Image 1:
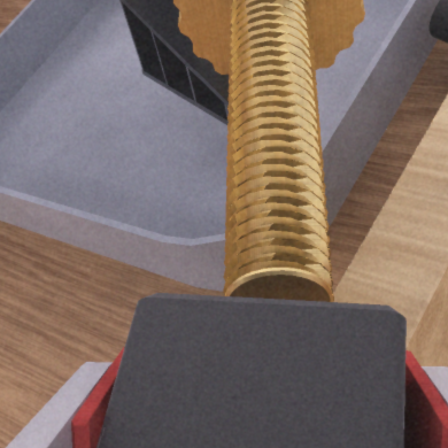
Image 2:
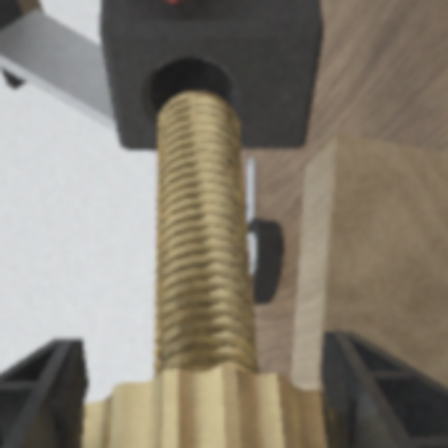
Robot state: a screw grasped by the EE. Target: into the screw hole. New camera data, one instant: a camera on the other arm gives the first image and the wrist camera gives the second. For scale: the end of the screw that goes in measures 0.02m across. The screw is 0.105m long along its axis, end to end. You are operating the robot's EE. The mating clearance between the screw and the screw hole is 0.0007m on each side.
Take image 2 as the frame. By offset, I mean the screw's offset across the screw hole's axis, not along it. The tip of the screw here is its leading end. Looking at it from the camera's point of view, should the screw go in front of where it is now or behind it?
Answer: behind
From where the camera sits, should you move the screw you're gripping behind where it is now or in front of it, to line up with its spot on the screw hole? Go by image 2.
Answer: Behind
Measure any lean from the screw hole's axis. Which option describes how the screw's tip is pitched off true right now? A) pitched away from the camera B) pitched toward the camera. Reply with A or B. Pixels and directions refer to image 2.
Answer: A
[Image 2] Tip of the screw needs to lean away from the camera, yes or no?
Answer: No
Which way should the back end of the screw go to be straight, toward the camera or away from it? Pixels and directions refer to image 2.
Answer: Away from the camera, by 9°.
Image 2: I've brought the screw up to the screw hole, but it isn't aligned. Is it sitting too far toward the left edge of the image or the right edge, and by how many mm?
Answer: The right edge, 1.4 mm
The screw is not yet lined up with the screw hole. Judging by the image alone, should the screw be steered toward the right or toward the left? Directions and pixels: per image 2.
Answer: Toward the left
